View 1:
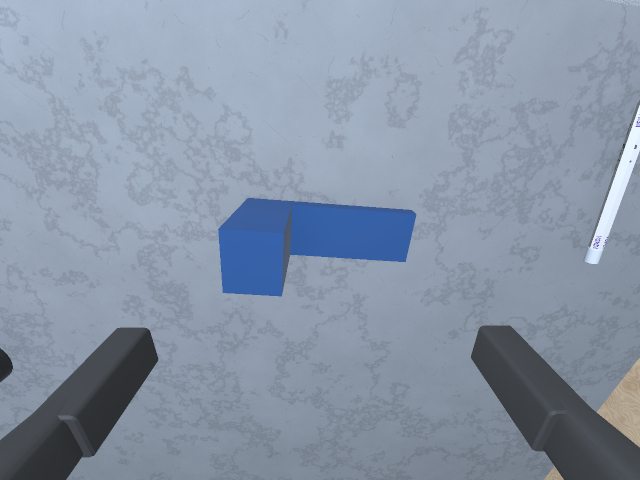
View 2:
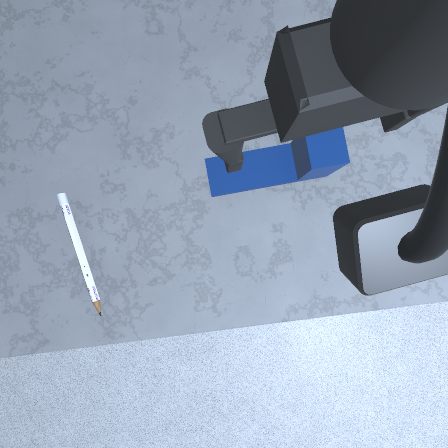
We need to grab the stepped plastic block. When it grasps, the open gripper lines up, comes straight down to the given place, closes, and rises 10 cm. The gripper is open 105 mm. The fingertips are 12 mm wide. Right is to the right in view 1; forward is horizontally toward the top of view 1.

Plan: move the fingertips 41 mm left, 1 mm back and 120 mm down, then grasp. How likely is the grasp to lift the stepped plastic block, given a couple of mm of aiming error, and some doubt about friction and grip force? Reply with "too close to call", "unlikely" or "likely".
likely
